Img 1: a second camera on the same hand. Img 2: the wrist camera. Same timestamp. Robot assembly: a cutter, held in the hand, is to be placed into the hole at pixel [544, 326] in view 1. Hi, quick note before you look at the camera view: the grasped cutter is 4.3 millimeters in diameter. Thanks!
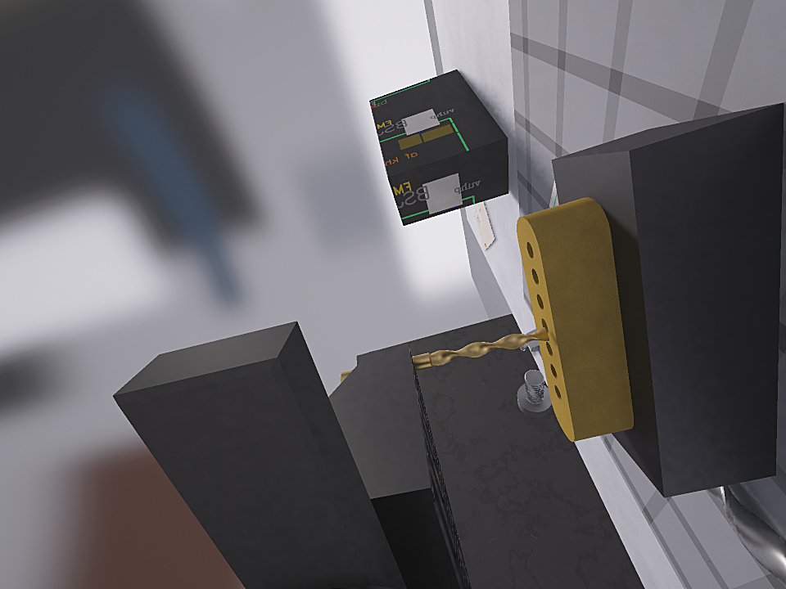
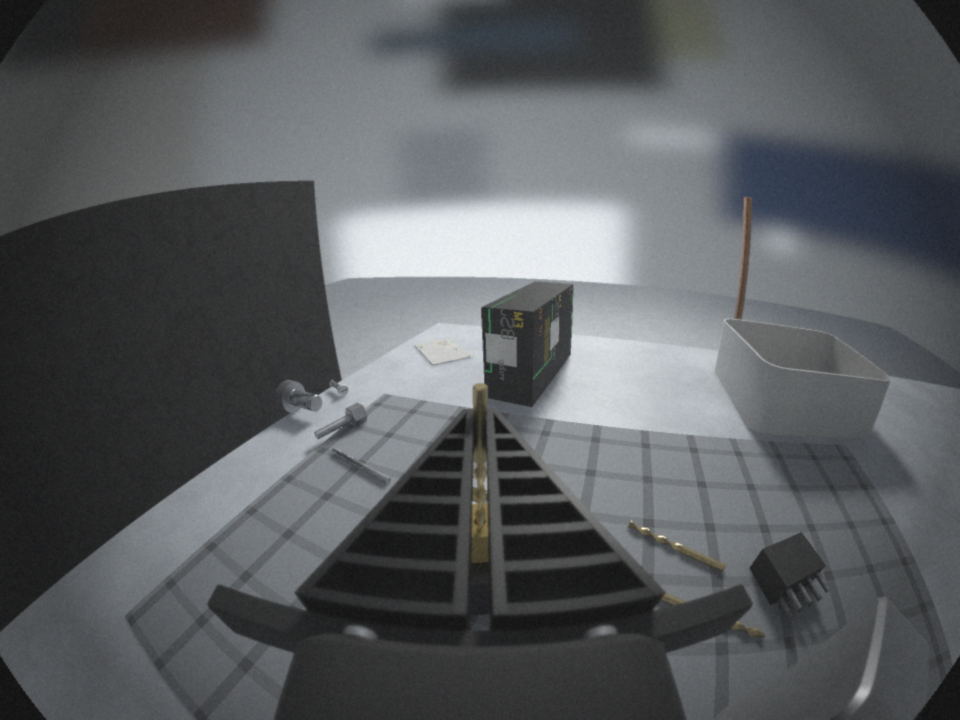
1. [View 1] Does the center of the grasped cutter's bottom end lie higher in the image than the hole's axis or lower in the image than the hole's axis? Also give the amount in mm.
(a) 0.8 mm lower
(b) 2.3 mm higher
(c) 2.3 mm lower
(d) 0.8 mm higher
c

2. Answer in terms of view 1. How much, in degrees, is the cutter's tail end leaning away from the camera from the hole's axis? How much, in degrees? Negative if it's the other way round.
-1

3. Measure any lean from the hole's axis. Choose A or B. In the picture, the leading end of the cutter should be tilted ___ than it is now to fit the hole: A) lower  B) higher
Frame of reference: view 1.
B

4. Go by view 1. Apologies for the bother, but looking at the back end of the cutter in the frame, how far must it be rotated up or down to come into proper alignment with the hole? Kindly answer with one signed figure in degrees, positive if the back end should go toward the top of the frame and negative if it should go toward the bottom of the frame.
-2°

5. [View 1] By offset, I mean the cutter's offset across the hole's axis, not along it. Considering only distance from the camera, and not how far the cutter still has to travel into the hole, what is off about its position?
It is too close to the camera
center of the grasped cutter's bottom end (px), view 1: [546, 334]
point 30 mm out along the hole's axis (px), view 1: [447, 351]
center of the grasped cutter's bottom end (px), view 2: [480, 527]
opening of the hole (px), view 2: [479, 521]
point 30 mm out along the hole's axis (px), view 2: [475, 465]
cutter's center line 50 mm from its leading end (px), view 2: [480, 420]
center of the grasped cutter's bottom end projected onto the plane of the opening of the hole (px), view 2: [480, 529]
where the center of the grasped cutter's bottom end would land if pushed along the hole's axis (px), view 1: [550, 333]
